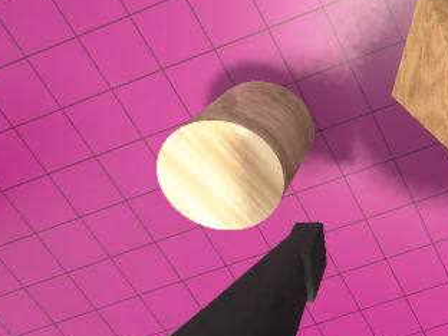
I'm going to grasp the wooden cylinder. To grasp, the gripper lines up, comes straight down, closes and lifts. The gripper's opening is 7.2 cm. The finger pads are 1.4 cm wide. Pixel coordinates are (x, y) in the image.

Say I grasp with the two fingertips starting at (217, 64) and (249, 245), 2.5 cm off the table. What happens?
It's held firmly, and lifts cleanly.
